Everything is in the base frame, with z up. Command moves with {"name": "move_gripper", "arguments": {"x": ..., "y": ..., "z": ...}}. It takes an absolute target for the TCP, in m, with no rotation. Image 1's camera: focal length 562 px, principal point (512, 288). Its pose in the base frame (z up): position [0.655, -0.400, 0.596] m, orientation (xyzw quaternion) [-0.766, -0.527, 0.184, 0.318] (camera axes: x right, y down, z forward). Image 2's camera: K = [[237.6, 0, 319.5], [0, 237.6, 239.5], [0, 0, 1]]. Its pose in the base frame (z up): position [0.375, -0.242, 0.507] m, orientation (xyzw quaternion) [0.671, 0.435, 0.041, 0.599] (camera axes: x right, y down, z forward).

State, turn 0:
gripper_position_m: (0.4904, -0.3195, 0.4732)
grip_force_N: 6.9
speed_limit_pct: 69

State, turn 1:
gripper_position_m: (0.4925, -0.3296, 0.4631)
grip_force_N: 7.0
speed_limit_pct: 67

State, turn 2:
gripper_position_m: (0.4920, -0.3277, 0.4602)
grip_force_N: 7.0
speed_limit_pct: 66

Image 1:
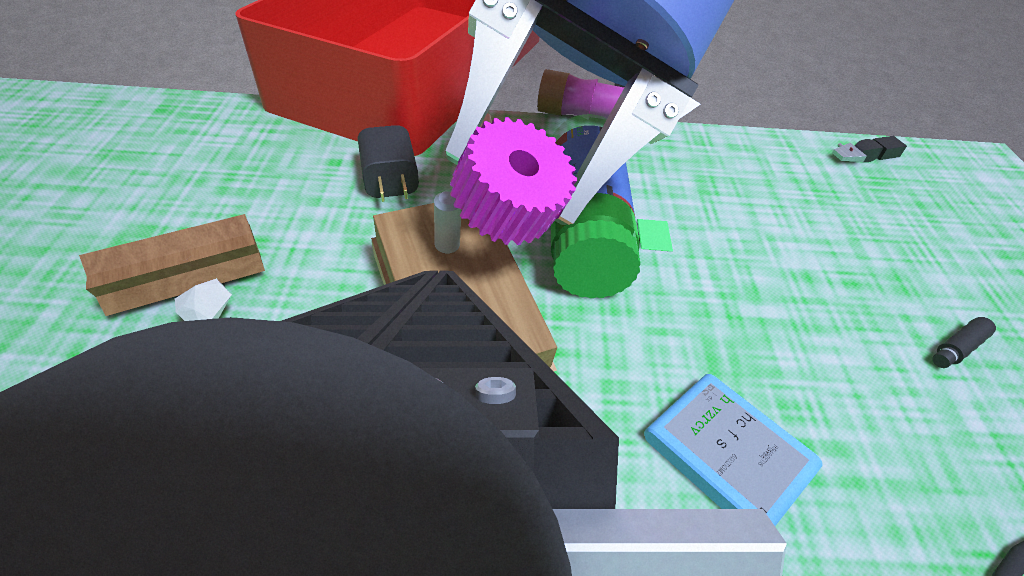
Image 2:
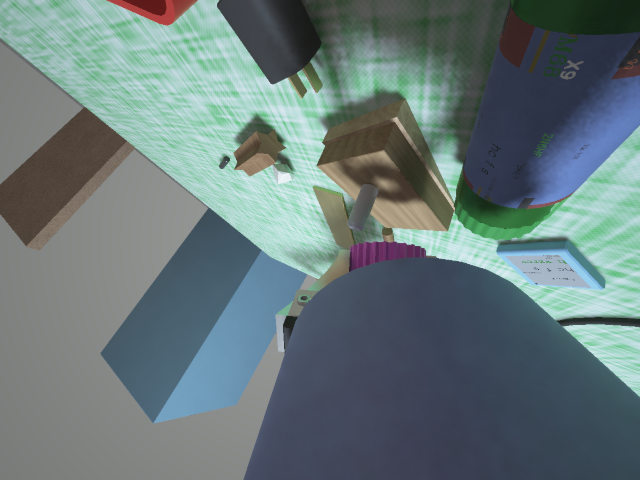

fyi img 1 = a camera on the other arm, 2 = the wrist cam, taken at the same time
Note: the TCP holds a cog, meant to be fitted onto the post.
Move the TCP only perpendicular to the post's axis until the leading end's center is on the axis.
{"name": "move_gripper", "arguments": {"x": 0.4789, "y": -0.3466, "z": 0.4620}}
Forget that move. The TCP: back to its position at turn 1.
{"name": "move_gripper", "arguments": {"x": 0.4925, "y": -0.3296, "z": 0.4631}}
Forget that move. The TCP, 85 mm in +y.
{"name": "move_gripper", "arguments": {"x": 0.4920, "y": -0.2427, "z": 0.4602}}
